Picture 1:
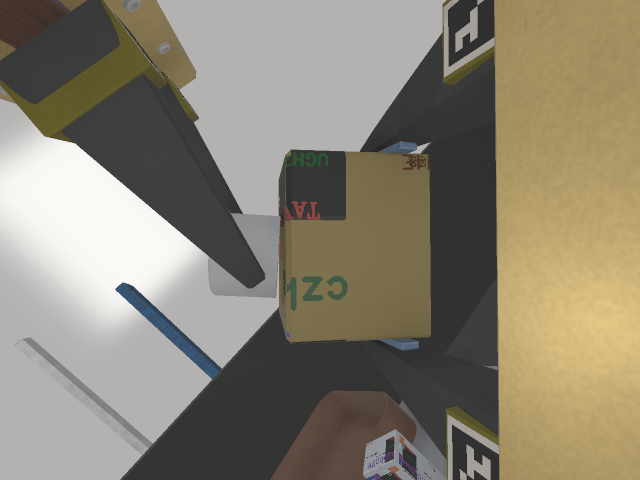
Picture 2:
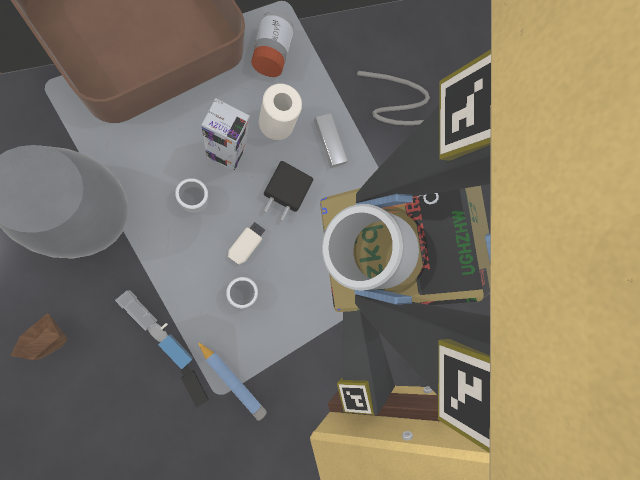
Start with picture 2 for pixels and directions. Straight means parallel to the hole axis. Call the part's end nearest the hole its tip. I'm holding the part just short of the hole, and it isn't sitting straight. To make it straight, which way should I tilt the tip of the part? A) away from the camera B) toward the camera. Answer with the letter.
B

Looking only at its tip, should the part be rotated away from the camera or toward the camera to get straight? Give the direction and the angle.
Toward the camera, 3.1°

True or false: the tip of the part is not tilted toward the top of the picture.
True
